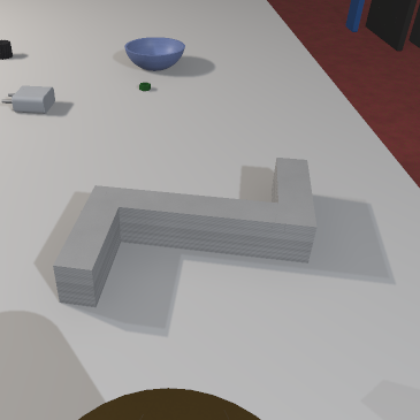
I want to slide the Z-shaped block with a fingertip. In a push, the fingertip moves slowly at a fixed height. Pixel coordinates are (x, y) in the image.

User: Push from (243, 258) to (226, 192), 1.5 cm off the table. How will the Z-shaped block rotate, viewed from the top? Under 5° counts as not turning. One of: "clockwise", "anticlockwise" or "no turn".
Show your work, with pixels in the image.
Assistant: In the image, it goes mostly up.
The center of mass is at (197, 223).
The push's line passes right of the center of mass.
Pushing up, right of the center of mass, turns it counterclockwise.
Answer: anticlockwise
